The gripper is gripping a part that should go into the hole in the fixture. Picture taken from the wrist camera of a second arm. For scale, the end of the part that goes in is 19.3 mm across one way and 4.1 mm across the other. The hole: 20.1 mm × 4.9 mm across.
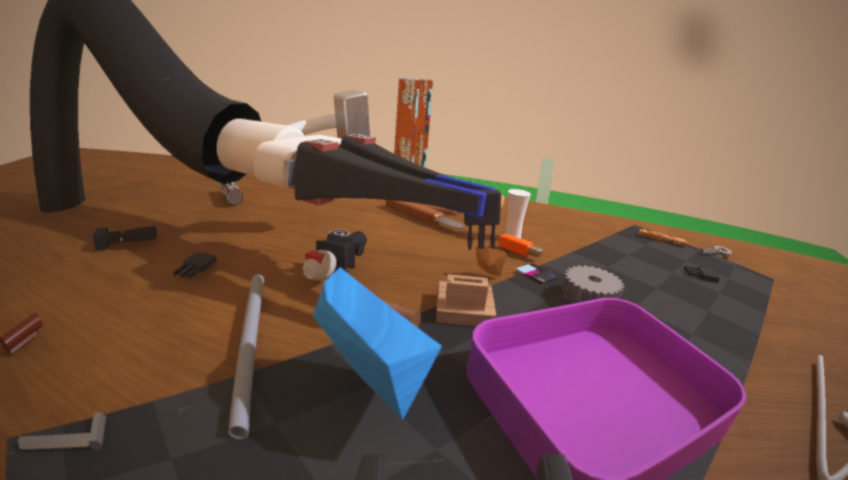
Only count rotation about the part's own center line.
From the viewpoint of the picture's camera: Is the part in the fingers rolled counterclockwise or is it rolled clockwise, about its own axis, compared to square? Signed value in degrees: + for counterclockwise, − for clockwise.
27
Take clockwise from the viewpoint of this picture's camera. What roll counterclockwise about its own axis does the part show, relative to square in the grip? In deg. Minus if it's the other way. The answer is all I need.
27
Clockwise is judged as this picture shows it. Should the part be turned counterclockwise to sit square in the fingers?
No
